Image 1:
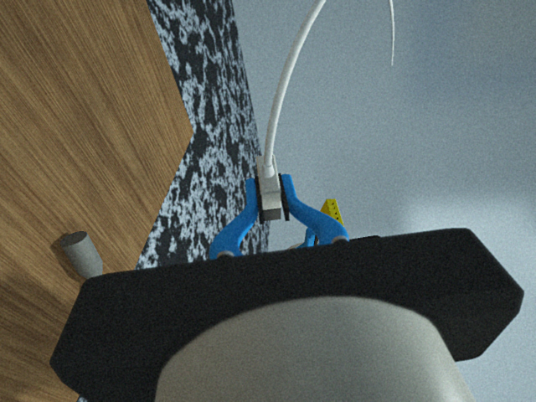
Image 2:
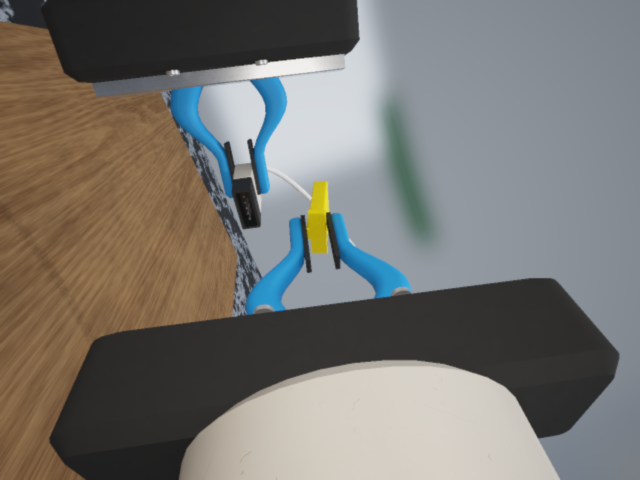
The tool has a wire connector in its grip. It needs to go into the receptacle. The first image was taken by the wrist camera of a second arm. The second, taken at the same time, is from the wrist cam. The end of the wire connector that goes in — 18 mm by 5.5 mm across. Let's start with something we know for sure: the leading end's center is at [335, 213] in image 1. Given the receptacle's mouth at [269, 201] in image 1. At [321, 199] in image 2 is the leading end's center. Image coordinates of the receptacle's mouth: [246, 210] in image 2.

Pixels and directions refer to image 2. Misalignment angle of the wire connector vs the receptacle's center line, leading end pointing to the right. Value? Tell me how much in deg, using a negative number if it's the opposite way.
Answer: 10.0
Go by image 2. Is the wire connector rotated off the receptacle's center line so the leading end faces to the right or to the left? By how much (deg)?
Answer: Right, 10.0 degrees
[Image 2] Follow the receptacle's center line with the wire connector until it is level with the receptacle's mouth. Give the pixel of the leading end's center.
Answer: [319, 188]
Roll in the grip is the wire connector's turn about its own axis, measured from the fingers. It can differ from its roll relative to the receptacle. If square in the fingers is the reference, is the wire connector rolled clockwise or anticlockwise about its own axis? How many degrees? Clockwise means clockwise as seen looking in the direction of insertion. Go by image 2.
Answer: 0.0 degrees
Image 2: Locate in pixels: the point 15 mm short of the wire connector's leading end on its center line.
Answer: [319, 221]
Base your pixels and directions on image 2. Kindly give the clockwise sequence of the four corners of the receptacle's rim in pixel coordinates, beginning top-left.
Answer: [234, 193], [248, 191], [257, 225], [244, 227]
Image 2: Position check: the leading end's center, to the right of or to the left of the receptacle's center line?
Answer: Right
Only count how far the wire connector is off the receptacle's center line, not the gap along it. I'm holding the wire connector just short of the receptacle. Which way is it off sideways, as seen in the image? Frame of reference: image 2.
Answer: Right.
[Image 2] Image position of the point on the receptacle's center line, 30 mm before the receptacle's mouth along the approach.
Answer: [243, 255]
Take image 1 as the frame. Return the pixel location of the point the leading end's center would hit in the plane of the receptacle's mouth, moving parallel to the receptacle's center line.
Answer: [337, 204]
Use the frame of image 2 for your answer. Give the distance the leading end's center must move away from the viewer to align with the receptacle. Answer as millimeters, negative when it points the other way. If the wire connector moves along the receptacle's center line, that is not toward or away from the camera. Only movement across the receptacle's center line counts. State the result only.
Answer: 10
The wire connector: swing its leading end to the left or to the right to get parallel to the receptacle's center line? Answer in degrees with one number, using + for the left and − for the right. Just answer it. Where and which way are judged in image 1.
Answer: 9.7
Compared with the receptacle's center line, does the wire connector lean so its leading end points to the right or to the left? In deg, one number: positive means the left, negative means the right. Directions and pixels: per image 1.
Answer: -9.7
